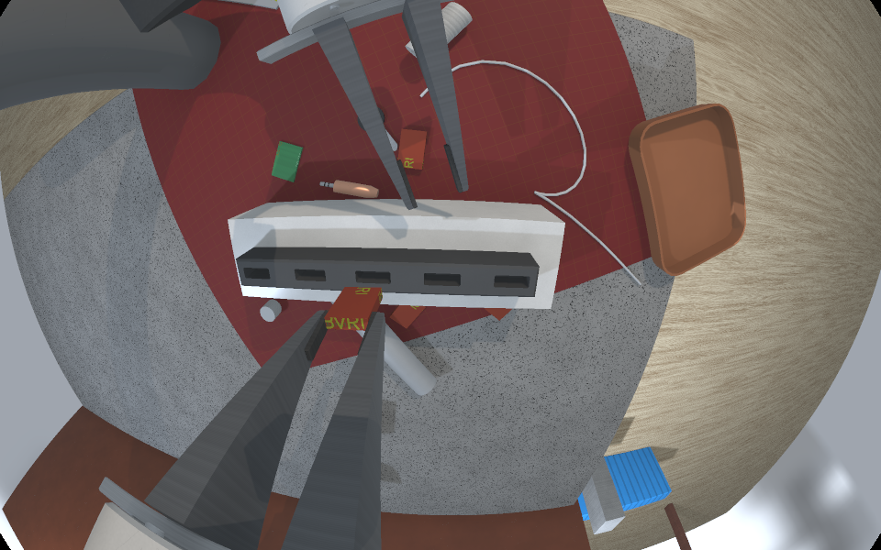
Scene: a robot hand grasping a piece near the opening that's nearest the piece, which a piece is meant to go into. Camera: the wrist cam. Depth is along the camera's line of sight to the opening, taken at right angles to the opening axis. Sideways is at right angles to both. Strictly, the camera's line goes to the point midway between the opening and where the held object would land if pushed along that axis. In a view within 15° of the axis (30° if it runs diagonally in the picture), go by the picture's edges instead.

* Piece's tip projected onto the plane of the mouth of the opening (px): (374, 271)
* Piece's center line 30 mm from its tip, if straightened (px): (347, 322)

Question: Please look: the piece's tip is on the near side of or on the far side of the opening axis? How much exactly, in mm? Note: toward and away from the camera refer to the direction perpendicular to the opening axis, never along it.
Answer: Near side, 4 mm

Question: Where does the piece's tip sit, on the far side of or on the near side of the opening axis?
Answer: Near side
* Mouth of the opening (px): (372, 277)
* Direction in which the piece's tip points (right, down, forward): [0.03, -0.40, 0.92]
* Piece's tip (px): (363, 292)
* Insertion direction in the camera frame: [0.03, -0.40, 0.92]
